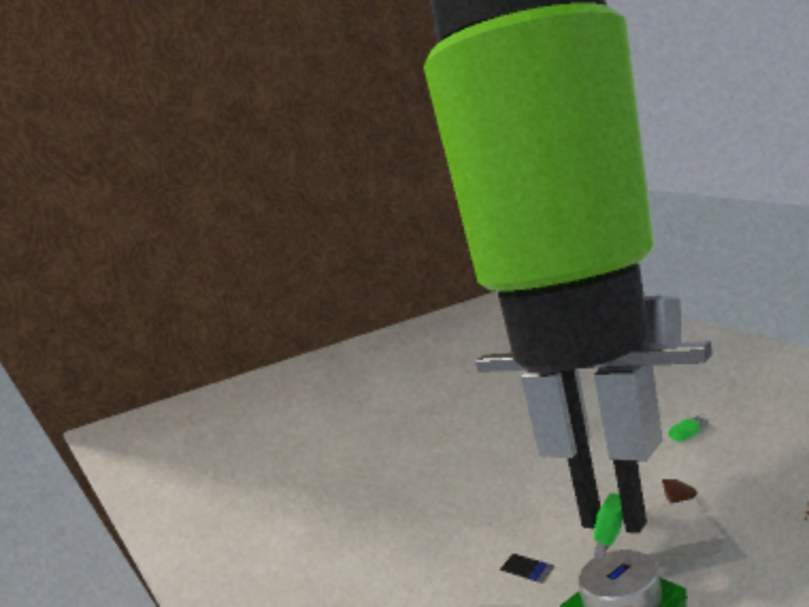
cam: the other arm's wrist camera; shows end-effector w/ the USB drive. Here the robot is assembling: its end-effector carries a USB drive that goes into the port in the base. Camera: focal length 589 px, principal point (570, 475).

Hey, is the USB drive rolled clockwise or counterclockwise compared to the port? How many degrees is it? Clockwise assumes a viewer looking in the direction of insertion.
Can't tell exactly from this view: somewhere between 10.0 deg counterclockwise and 45.0 deg counterclockwise. I'd look again from closer, or from another side.
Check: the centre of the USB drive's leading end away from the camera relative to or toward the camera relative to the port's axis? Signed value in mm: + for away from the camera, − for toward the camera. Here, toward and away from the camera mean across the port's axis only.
6.8
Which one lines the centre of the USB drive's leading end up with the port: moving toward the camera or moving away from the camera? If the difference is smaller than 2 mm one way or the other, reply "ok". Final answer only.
Toward
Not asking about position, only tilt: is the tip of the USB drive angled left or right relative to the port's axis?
Left
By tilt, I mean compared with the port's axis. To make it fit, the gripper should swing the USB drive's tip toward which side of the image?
Right
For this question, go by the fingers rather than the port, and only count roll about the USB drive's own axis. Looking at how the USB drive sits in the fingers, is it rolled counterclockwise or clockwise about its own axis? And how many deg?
Can't tell exactly from this view: somewhere between 30.0 deg clockwise and 5.0 deg counterclockwise. A closer look or another angle would help.
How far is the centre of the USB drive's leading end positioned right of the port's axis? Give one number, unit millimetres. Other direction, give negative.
-5.7
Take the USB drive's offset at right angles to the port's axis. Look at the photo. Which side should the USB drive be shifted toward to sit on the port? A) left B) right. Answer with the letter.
B
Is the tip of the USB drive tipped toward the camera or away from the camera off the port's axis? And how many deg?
Away, 19.6 deg
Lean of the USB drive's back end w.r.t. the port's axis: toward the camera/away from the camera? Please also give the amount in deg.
Toward, 19.6 deg
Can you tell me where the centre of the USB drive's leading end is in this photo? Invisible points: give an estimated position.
(602, 549)
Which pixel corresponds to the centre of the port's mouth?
(618, 571)
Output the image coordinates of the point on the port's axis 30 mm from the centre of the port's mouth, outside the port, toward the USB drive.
(608, 519)
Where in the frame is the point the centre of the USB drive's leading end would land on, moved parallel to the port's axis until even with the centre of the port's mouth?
(605, 565)
